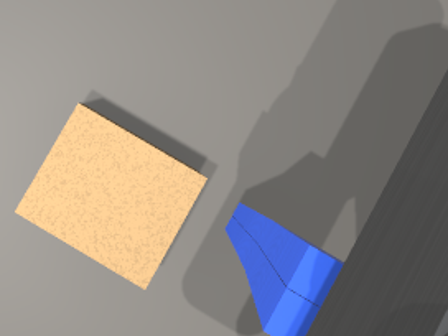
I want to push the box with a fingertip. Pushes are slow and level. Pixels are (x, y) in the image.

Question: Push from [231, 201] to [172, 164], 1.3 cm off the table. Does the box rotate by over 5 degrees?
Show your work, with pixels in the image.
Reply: In the image, it goes mostly left.
The center of mass is at [111, 189].
The push's line passes above the center of mass.
Pushing left, above the center of mass, turns it counterclockwise.
Answer: Yes
